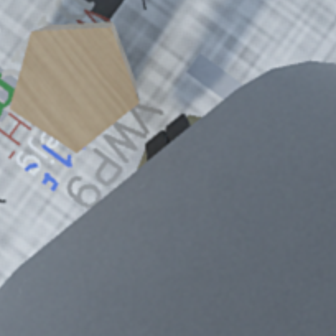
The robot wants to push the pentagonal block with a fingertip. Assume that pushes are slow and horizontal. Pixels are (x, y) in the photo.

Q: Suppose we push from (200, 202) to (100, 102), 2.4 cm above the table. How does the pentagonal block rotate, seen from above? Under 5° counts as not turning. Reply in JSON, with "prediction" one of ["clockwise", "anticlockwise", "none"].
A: {"prediction": "none"}
